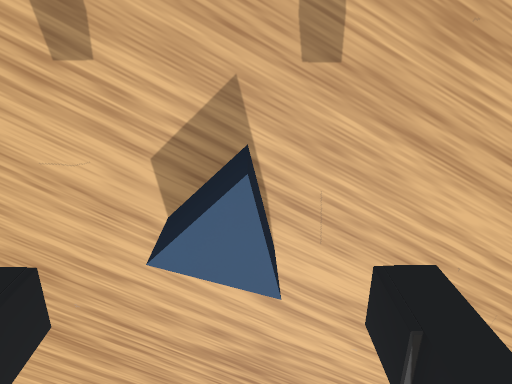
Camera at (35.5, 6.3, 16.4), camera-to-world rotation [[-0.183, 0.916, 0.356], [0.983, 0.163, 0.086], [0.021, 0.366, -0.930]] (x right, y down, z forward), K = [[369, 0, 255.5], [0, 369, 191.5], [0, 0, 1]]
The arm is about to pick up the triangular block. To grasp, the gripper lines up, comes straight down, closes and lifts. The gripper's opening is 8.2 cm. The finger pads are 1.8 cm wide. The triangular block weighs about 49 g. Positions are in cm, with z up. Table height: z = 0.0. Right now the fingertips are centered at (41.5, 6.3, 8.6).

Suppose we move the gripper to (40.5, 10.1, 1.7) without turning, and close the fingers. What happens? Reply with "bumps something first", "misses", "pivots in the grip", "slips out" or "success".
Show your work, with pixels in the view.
Open fingertips: (218, 185) and (410, 186)
Their height above the table: 1.7 cm
Way in: a finger hits the triangular block at (213, 281).
Answer: bumps something first
